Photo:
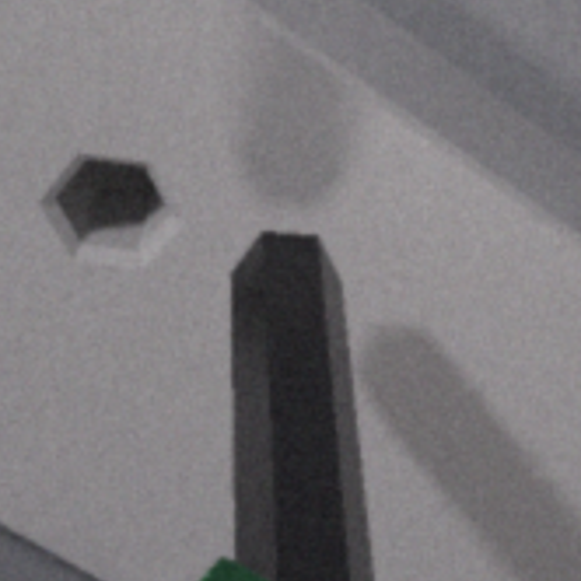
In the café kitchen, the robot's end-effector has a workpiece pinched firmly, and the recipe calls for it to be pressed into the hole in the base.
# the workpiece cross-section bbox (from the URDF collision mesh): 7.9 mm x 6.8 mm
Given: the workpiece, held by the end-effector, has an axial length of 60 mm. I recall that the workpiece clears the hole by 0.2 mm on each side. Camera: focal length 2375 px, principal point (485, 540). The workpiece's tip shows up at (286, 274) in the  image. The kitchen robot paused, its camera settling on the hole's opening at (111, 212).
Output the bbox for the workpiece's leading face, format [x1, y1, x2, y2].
[240, 235, 331, 313]
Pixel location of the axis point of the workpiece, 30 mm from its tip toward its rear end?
(299, 489)
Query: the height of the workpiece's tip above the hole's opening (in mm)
7.7 mm
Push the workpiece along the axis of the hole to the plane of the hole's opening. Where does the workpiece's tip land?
(293, 217)
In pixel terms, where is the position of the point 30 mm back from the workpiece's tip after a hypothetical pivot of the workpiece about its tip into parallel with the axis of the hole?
(253, 541)
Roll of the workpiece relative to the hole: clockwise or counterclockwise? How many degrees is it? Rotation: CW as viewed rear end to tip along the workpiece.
counterclockwise, 1 degree
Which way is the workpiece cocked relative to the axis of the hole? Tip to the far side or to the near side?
far side
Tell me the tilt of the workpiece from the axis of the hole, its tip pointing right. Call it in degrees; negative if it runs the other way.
-4
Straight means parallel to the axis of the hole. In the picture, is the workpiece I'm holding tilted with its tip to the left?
Yes
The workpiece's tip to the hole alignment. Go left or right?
left
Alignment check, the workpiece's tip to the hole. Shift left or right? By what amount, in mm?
left, 13.0 mm
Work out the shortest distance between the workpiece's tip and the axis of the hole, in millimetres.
13.2 mm
